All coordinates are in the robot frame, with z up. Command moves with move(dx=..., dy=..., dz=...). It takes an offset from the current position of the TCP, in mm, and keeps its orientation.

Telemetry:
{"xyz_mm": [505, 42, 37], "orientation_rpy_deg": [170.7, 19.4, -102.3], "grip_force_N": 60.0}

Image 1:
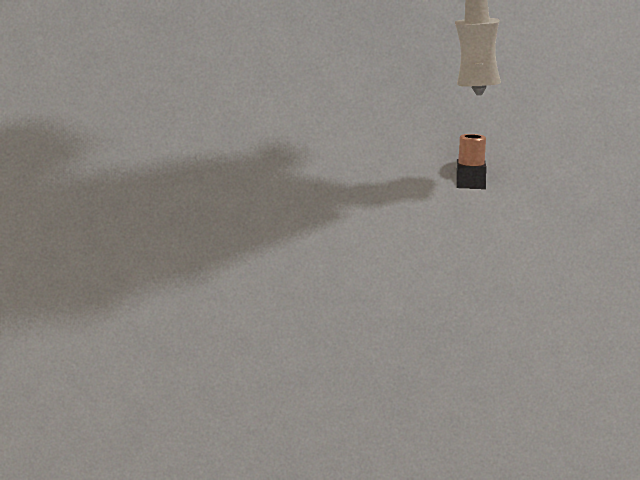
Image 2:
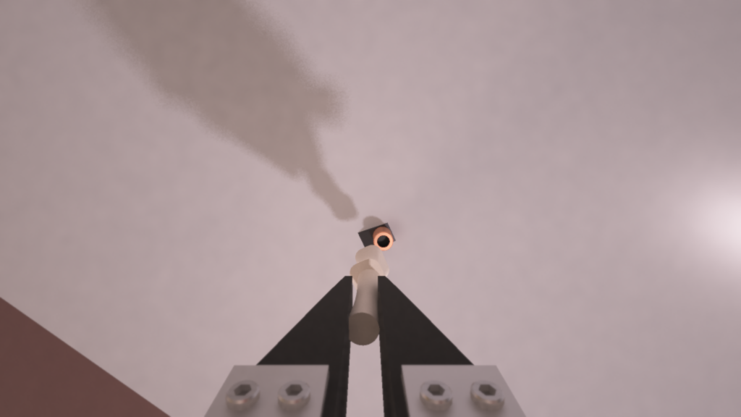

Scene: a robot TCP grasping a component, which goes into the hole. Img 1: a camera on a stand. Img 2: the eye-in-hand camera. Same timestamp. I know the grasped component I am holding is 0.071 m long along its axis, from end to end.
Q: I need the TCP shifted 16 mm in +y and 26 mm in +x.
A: move(dx=26, dy=16, dz=0)
